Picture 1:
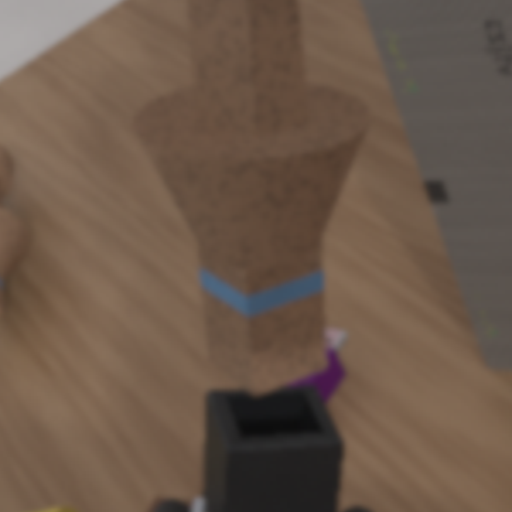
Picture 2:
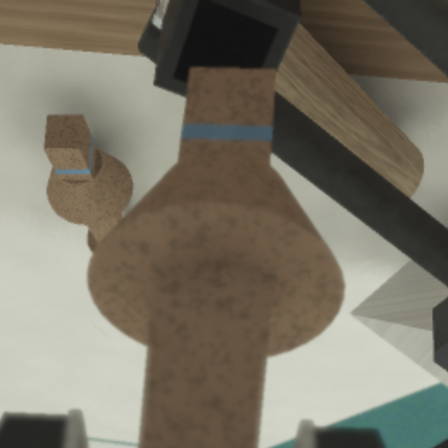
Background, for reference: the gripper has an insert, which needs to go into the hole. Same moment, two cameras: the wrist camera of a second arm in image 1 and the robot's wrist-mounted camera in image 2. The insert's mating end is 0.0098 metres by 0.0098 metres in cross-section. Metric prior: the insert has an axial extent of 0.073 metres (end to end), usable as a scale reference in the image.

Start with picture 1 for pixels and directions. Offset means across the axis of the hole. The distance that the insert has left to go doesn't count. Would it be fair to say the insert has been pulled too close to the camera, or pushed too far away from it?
pulled

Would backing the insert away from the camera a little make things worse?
No

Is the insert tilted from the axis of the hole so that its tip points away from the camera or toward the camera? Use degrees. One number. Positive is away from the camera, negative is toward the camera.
2

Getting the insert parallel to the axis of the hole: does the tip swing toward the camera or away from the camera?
Toward

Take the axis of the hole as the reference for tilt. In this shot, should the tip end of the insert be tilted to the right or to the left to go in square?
It should be tilted to the left.

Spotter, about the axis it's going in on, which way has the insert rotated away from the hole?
Counterclockwise

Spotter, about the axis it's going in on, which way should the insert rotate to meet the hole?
Clockwise
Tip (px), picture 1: (267, 366)
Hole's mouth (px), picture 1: (273, 413)
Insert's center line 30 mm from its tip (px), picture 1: (249, 110)
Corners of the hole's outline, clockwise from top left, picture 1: (224, 395), (304, 391), (324, 432), (240, 438)
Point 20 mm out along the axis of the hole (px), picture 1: (284, 259)
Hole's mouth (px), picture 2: (224, 54)
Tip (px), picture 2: (232, 105)
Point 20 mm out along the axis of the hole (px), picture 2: (219, 148)
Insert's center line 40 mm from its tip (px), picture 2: (206, 375)
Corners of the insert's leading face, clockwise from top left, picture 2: (192, 67), (273, 69), (269, 140), (194, 138)
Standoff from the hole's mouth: 7.5 mm
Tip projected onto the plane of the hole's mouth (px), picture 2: (233, 72)
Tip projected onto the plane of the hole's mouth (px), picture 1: (263, 422)
